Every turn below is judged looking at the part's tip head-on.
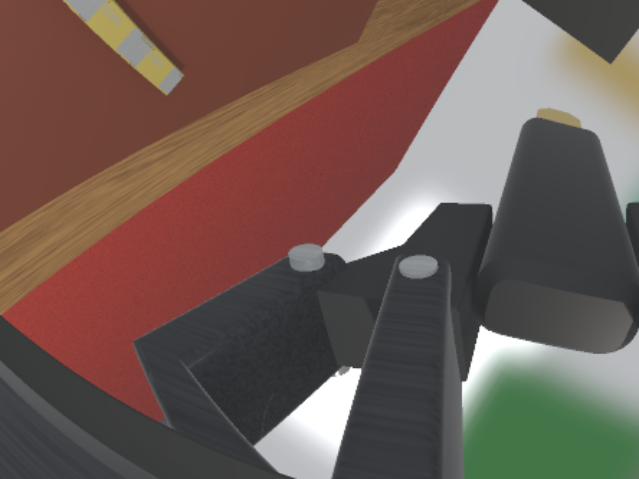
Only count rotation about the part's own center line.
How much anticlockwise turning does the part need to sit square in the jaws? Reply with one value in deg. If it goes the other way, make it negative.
-16
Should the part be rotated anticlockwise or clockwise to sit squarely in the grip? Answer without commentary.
Clockwise
